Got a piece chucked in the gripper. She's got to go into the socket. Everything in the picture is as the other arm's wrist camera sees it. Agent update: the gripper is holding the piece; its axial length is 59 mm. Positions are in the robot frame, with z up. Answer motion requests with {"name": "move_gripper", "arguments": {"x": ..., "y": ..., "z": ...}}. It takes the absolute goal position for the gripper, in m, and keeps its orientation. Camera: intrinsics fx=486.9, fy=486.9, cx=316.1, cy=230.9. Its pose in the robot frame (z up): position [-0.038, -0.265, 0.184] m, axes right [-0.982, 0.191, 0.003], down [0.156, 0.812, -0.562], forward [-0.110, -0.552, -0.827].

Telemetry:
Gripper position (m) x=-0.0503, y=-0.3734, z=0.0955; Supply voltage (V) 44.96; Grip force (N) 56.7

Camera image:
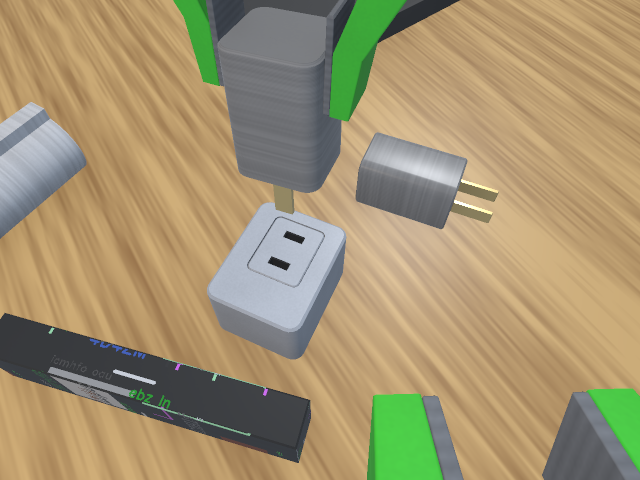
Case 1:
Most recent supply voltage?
44.96 V

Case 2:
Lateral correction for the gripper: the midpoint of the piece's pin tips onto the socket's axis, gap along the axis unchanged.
{"name": "move_gripper", "arguments": {"x": -0.0462, "y": -0.3676, "z": 0.0955}}

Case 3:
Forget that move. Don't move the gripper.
{"name": "move_gripper", "arguments": {"x": -0.0503, "y": -0.3734, "z": 0.0955}}
